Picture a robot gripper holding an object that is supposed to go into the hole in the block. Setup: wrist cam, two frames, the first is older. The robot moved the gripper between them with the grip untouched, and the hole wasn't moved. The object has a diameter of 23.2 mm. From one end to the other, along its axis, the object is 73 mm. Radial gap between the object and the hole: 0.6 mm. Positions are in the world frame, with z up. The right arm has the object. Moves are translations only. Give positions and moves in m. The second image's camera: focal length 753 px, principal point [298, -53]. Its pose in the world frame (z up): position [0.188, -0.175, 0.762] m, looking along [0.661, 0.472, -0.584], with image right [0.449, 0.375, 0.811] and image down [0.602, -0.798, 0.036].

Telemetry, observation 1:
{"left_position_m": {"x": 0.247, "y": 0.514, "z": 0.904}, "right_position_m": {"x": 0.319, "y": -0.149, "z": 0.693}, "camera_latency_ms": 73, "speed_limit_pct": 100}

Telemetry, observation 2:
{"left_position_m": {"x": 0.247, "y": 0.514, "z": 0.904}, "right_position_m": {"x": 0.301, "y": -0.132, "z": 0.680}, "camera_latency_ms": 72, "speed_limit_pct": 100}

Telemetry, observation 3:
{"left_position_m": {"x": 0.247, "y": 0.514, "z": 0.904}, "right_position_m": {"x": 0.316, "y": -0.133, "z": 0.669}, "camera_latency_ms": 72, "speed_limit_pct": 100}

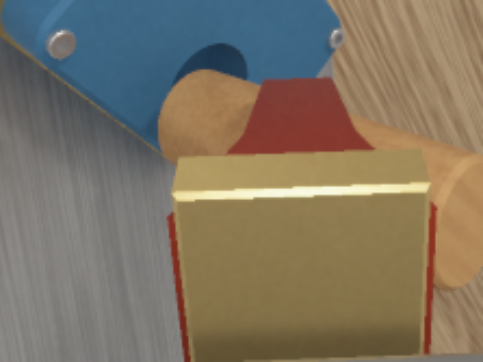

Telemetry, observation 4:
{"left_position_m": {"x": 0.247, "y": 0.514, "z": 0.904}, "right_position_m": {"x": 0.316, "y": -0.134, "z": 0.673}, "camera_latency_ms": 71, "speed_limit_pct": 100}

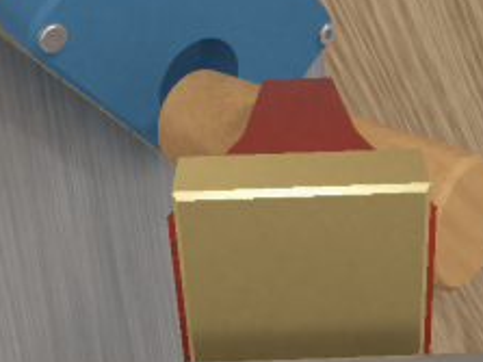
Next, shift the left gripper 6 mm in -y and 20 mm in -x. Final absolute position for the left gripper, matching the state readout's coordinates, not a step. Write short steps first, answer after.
Now at {"x": 0.247, "y": 0.514, "z": 0.904}
Move by {"x": -0.020, "y": -0.006, "z": 0.000}
x: 0.247 - 0.020 = 0.227
y: 0.514 - 0.006 = 0.508
z: 0.904 + 0.000 = 0.904
So: {"x": 0.227, "y": 0.508, "z": 0.904}
